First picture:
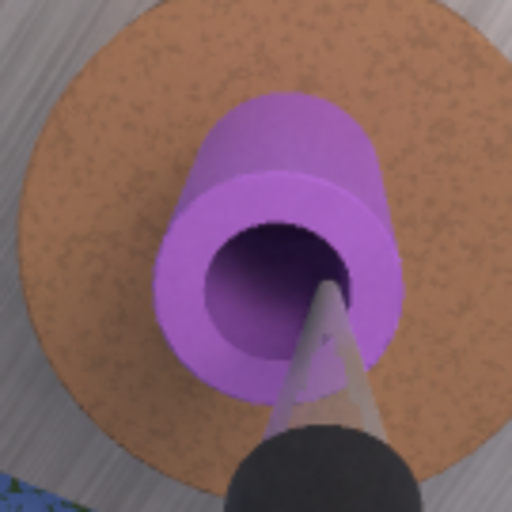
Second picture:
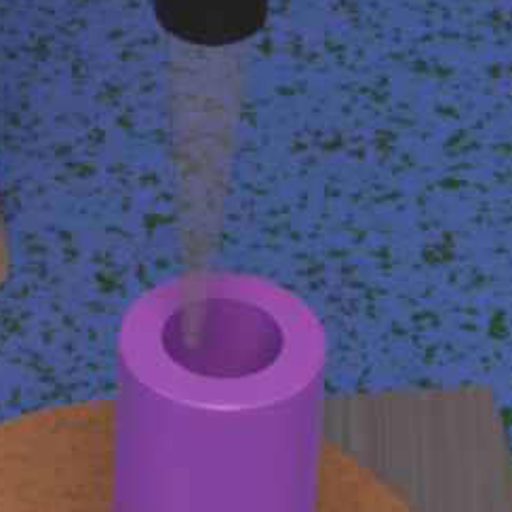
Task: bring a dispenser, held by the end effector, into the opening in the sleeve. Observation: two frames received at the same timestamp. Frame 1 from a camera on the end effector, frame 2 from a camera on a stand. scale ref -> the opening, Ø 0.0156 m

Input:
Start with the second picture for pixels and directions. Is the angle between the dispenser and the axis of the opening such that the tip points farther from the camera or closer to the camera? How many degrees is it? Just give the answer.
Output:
closer, 1.5°

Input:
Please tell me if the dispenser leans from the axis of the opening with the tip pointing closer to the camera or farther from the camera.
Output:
closer

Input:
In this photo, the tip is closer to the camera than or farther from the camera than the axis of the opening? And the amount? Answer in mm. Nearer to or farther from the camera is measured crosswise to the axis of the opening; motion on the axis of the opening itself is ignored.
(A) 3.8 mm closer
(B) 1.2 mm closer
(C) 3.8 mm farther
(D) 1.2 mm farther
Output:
A

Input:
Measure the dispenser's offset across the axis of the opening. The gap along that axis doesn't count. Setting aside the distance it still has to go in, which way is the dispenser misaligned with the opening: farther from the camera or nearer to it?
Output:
Nearer
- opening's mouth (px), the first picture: (277, 292)
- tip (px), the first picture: (328, 290)
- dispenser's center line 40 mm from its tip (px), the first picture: (325, 445)
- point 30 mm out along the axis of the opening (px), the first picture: (268, 390)
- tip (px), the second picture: (191, 341)
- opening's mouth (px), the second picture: (222, 338)
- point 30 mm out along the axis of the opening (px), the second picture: (233, 155)
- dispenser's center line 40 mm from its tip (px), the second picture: (206, 88)
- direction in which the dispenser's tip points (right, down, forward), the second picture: [-0.01, 0.78, 0.62]
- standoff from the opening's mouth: 2.5 mm
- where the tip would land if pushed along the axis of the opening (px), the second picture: (190, 355)
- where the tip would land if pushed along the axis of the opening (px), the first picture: (328, 284)
